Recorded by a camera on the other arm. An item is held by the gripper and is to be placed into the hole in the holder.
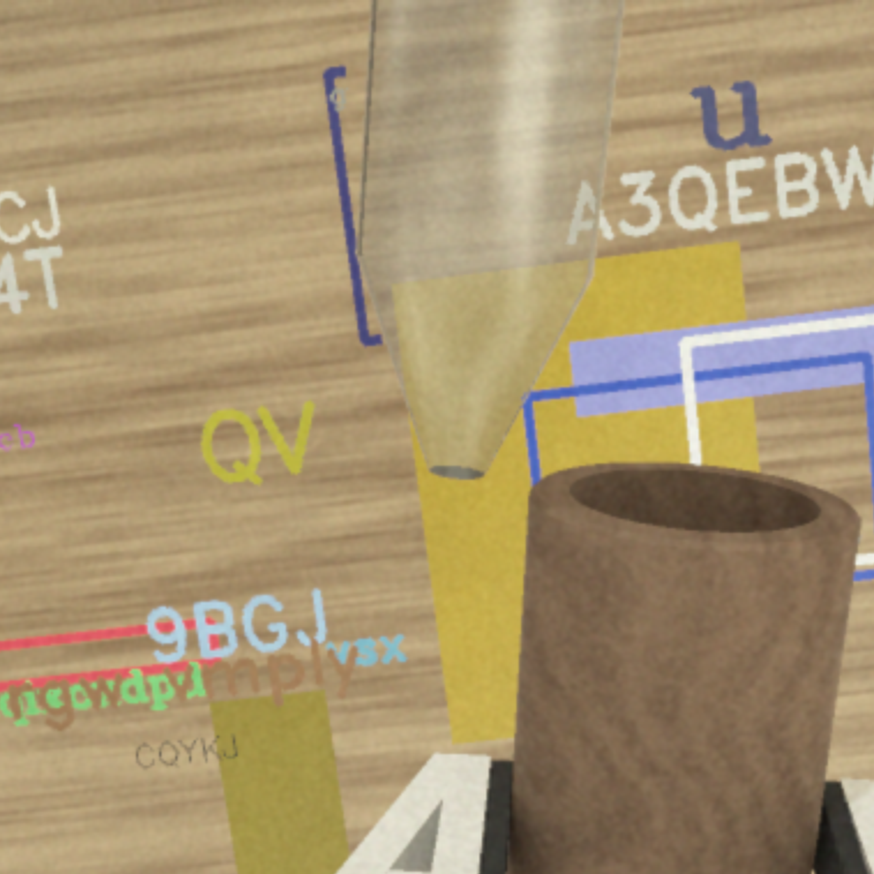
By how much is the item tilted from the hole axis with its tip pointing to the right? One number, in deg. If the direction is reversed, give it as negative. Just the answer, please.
-3

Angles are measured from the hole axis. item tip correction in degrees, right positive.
3

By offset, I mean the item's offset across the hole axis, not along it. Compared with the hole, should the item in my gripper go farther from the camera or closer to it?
It should go farther from the camera.
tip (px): (456, 472)
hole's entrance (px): (693, 497)
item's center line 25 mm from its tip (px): (490, 85)
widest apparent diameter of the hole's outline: 251 px
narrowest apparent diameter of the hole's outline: 60 px
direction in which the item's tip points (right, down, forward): [-0.10, 0.95, 0.30]
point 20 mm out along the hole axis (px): (722, 207)
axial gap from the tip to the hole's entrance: 0.0016 m
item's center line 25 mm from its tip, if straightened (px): (472, 83)
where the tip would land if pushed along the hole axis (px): (455, 494)
